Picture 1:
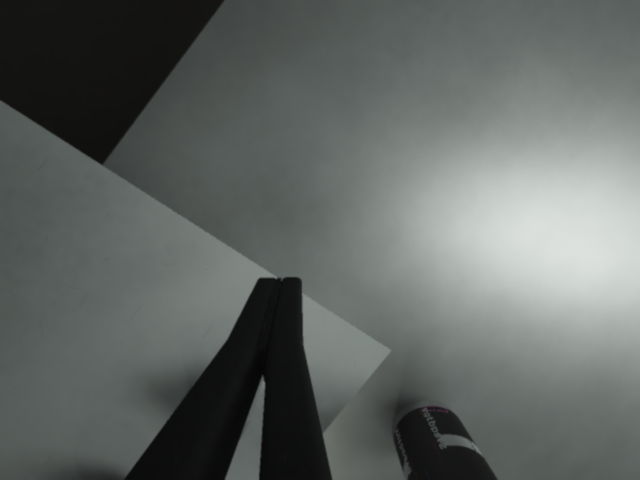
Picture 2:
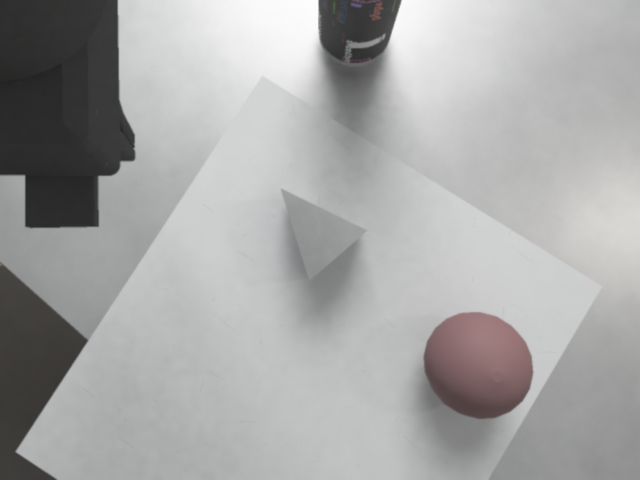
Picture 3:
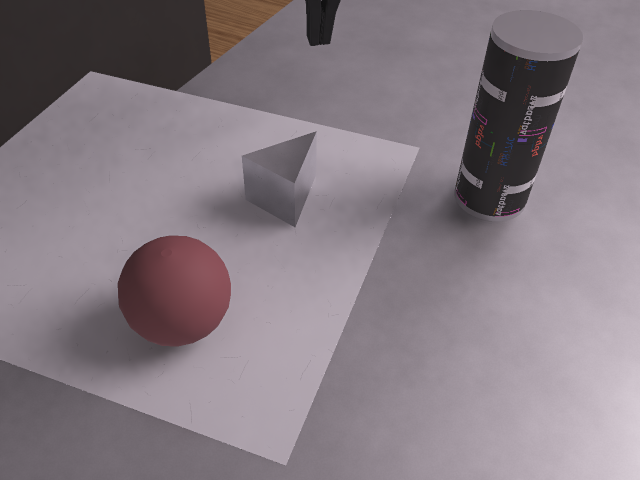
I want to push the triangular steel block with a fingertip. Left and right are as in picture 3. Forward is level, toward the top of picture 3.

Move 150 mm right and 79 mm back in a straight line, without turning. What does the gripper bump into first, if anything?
The can
